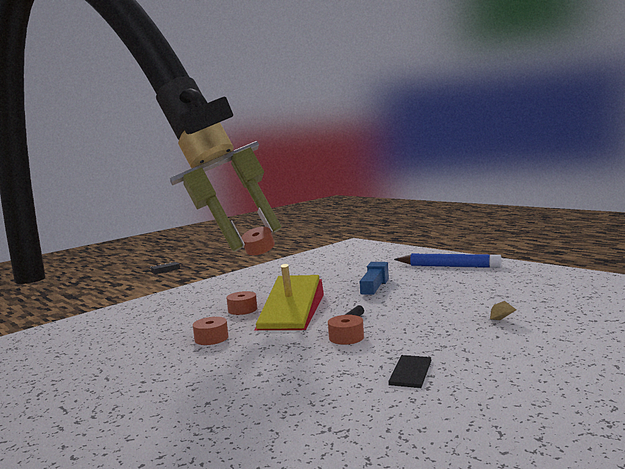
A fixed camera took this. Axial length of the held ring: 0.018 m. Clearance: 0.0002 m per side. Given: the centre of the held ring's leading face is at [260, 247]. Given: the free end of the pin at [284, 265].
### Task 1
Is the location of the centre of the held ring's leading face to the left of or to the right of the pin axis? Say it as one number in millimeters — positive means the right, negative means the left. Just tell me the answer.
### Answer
-24.3
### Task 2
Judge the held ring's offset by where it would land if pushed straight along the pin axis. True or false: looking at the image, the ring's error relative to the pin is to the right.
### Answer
False
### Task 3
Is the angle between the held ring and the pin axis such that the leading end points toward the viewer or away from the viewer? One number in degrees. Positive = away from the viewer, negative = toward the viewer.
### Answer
4
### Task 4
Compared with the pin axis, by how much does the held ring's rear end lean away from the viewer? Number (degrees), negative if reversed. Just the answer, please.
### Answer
-4
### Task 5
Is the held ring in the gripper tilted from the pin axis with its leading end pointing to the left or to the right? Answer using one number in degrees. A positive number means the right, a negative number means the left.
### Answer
9
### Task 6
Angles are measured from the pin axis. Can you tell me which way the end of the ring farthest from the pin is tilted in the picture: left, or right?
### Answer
Left
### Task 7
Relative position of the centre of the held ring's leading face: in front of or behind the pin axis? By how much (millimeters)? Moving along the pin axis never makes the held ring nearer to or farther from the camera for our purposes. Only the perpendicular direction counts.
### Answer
Hard to tell from this view: somewhere between 26.0 mm behind and 38.0 mm behind. I'd look again from closer, or from another side.
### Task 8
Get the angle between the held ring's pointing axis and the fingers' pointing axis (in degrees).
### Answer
38°
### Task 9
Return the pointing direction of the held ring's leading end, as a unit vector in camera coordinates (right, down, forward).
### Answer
[0.26, 0.85, 0.45]
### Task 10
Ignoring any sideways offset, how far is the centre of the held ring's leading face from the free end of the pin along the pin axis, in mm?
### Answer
13.0 mm
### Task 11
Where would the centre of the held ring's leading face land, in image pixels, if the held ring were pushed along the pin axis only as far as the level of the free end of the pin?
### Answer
[261, 257]
